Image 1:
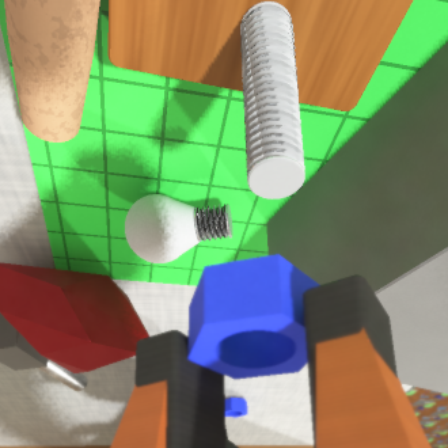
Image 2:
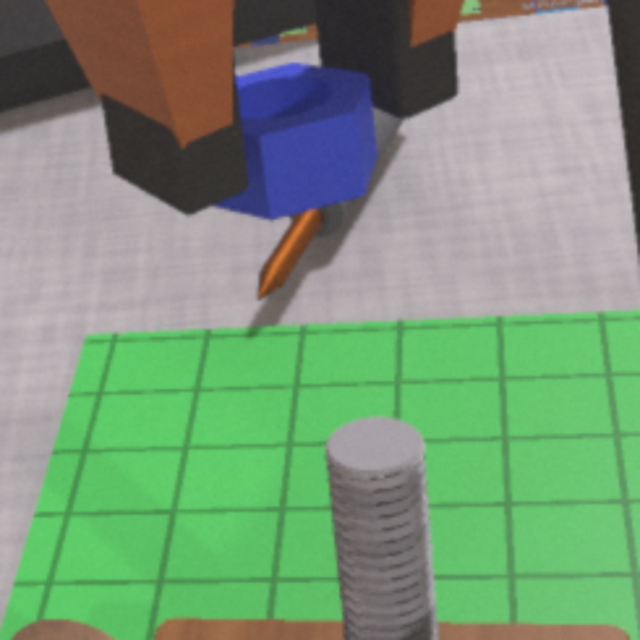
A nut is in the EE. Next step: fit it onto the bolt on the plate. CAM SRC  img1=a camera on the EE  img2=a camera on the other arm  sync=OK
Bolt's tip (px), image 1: [276, 180]
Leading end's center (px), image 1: [253, 295]
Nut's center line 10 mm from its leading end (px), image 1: [255, 349]
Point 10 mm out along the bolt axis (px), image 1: [278, 222]
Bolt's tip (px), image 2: [373, 443]
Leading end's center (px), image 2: [287, 180]
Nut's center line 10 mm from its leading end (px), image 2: [277, 99]
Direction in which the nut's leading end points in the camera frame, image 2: [0.17, 0.88, 0.45]
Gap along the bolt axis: 31.3 mm
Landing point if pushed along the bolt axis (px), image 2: [311, 405]
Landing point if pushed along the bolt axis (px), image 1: [247, 142]
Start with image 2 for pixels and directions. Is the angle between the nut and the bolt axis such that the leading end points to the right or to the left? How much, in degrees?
Right, 1°
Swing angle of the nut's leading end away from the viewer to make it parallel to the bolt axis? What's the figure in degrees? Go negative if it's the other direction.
+4
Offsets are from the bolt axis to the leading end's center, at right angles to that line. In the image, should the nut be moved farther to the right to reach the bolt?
Yes
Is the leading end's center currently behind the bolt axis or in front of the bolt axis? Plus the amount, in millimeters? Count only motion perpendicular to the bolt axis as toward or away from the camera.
Behind, 9.1 mm
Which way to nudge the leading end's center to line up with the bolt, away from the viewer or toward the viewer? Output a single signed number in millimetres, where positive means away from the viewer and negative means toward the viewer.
-9.1
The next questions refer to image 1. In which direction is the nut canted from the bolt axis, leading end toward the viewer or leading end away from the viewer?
Away
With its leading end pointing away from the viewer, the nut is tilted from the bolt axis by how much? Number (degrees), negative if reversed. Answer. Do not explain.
+4
